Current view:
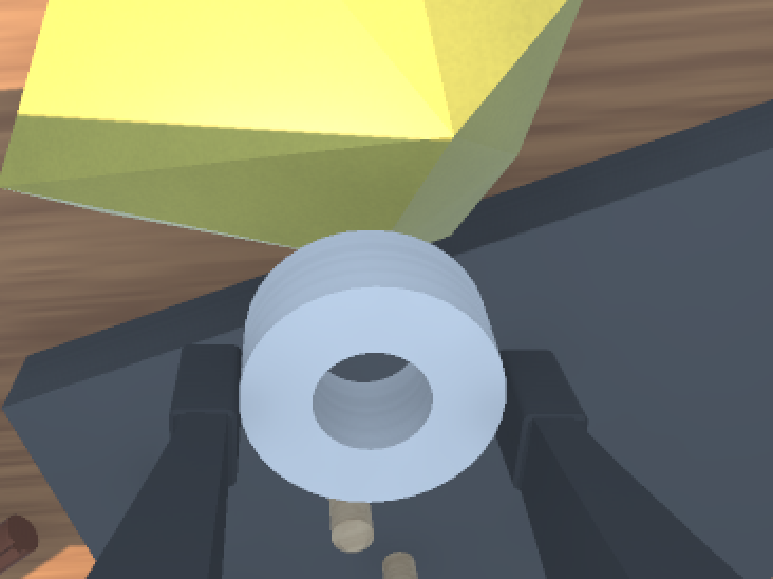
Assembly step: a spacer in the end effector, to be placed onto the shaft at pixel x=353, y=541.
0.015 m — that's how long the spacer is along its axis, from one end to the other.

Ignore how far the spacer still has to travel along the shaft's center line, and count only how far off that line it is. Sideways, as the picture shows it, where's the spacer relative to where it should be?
Too far right

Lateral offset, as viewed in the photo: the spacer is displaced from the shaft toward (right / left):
Right

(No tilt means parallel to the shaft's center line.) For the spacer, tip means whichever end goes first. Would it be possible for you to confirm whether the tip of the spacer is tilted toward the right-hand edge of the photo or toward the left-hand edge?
It is tilted toward the right-hand edge.

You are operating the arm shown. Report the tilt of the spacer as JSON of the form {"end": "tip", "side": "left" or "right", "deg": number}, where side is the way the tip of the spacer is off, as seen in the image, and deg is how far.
{"end": "tip", "side": "right", "deg": 2}

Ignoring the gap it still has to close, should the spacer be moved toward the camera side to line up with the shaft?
No

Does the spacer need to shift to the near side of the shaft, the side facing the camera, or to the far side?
far

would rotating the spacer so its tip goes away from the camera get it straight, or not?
yes

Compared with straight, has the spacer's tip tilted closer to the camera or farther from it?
Closer to the camera.
